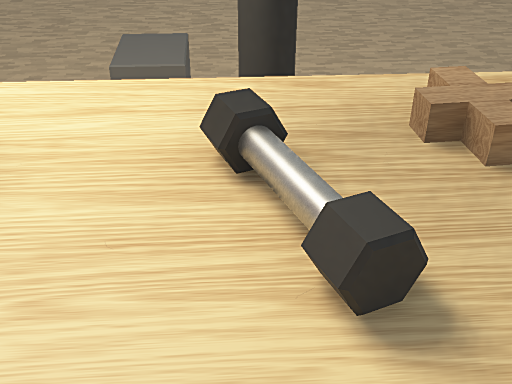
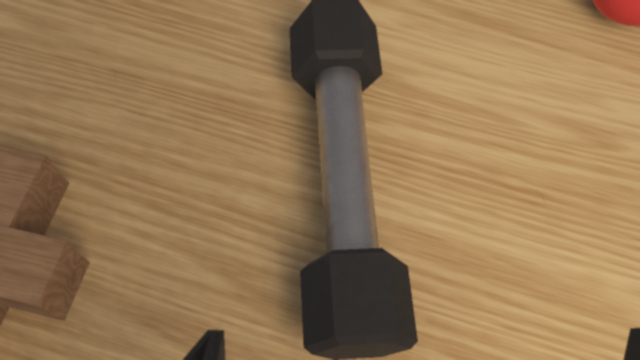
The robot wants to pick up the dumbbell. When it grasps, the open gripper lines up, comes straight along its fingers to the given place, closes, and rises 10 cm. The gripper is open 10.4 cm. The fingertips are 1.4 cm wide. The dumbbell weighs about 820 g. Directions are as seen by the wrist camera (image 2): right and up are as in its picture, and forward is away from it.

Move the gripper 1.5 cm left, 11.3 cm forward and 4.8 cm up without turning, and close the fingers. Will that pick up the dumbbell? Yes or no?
No
